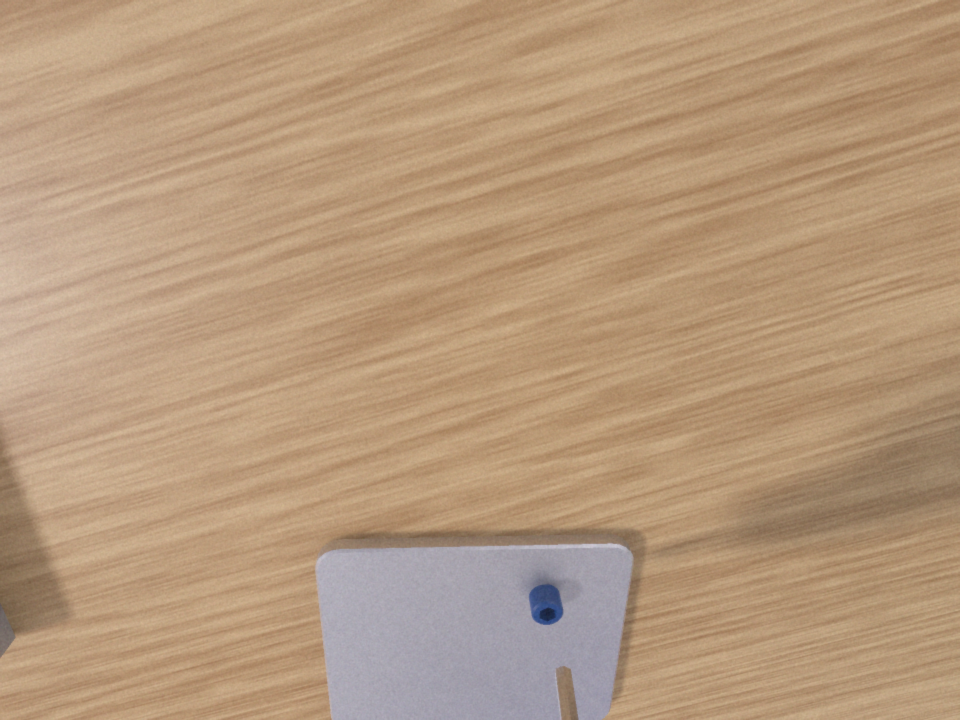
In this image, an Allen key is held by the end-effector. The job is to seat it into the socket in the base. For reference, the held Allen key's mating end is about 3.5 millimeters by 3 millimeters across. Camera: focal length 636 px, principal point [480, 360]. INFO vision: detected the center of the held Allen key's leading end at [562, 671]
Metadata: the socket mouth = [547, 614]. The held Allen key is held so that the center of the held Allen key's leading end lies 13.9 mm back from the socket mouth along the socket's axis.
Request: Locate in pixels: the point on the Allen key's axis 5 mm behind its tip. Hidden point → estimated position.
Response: [565, 693]

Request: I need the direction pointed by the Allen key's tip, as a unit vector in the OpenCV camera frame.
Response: [0.00, -0.41, 0.91]

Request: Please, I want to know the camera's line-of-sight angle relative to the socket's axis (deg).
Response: 47°

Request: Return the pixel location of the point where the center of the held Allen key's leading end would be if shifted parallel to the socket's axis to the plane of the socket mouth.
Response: [551, 615]

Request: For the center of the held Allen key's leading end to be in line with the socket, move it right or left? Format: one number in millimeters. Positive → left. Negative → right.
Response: 1

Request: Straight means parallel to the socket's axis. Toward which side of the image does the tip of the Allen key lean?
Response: Right

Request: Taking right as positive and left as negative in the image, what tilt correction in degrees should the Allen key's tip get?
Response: -3°

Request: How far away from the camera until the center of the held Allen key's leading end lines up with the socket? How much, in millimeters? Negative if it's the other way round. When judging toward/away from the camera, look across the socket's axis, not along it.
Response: 0

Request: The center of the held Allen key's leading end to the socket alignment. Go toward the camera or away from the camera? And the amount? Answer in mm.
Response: 0 mm
